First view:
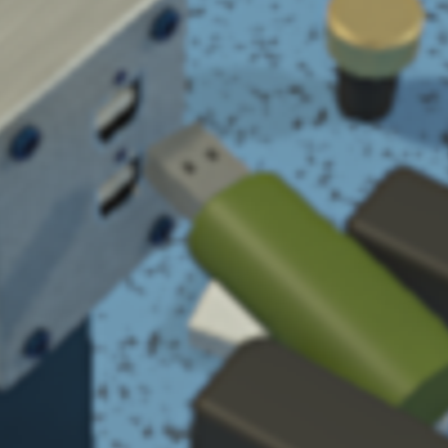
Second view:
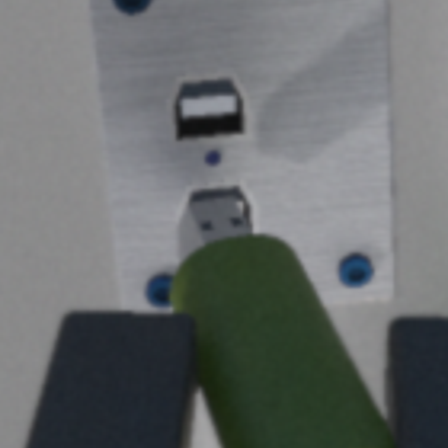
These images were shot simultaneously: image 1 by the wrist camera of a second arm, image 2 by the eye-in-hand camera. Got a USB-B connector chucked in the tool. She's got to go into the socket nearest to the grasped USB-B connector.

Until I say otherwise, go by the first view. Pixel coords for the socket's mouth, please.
(119, 112)
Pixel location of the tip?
(168, 153)
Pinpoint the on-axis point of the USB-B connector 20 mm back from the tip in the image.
(276, 256)
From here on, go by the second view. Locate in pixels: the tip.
(210, 225)
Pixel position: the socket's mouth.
(217, 214)
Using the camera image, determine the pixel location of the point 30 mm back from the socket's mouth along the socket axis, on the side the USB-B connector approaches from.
(231, 369)
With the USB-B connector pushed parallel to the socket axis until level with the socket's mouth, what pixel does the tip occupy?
(208, 194)
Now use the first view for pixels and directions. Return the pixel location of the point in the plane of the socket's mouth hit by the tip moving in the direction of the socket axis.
(124, 124)
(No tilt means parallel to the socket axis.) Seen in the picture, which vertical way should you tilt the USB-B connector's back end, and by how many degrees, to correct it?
Up, 8°
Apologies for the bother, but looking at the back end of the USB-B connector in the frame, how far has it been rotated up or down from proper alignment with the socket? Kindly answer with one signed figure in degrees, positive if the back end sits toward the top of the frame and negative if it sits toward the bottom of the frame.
-8°
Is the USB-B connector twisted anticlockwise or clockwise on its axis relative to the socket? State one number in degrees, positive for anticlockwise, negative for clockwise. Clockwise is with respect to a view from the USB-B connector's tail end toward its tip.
-4
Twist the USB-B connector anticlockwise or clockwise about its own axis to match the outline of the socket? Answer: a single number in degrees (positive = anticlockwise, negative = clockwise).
4
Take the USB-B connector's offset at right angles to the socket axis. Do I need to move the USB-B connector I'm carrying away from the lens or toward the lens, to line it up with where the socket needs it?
I need to move it toward the lens.
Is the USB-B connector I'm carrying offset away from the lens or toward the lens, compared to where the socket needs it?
It's offset away from the lens.
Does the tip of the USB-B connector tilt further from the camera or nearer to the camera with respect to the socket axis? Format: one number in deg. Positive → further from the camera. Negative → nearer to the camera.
7
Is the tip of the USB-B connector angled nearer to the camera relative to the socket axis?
no
